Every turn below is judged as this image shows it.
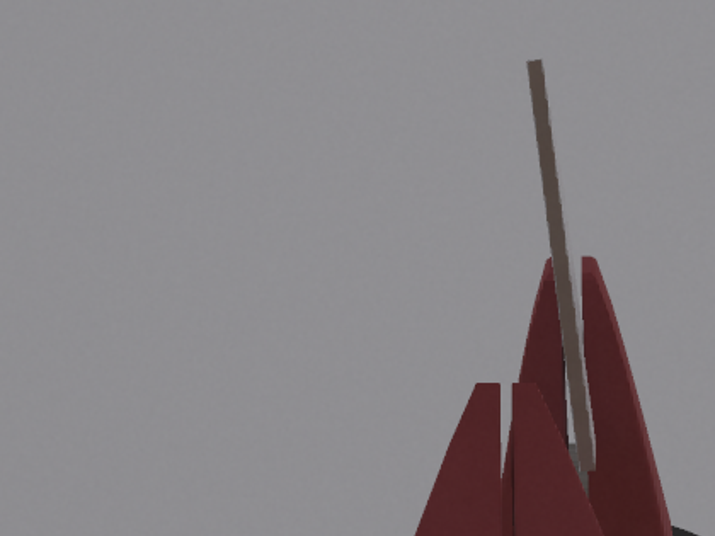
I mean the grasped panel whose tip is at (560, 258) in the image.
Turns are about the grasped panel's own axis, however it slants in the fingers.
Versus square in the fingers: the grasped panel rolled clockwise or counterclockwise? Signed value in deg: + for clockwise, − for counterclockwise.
-5.9
